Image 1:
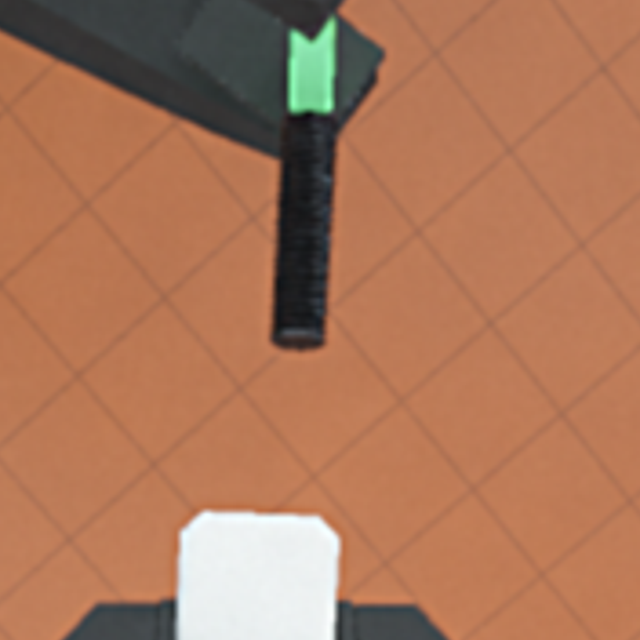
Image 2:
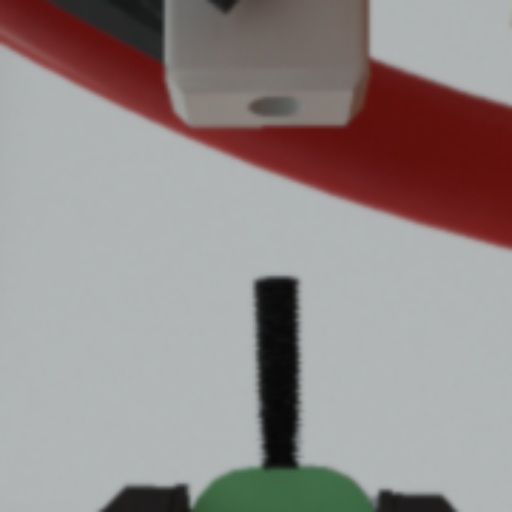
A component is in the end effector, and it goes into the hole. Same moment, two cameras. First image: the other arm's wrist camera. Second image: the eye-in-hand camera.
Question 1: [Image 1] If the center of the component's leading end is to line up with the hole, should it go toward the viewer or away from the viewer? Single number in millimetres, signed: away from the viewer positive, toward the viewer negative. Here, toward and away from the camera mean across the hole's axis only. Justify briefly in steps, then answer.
Image 1: tip at (297, 343), hole at (256, 534)
Image 2: tip at (276, 280), hole at (276, 106)
Let g be the gap along the axis, d the offset away from image 1's camera, and s the offset to the right in image 1
s ≈ 4.1 mm
In image 1 it looks 25.7 mm out along the axis: 0.99 g - 0.16 d = 25.7
In image 2 it looks -0.3 mm across the axis (right is positive): 1.0 d + 0.04 s = -0.3
Solving: g = 25.9 mm, d = -0.5 mm
=> +0.5

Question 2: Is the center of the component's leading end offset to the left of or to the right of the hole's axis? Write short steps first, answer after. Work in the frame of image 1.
Tip at (297, 343), hole at (256, 534)
Gap along the axis ≈ 25.9 mm
Pushed straight in, it lands at (287, 535)
Its miss has a component of 30.7 px to the right
Scale that way ≈ 7.43 px/mm
Offset = 30.7 / 7.43 = 4.1 mm
=> Right

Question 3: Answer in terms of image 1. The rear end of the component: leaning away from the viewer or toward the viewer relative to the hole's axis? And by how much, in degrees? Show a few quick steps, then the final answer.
Tip at (297, 343)
30 mm back along its center line: (309, 124)
If it were straight, that would be at (309, 122)
The difference has a component of 1.3 px away from the viewer
At about 3.48 px/mm, that's 1.3 / 3.48 = 0.4 mm
Its rear end leans asin(0.4 / 30) = 1° that way, so its tip points toward the viewer
=> 1° away
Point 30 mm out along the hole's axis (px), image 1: (268, 313)
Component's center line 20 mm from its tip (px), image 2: (279, 404)
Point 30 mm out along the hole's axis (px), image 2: (278, 301)
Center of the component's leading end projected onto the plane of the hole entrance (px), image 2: (274, 116)
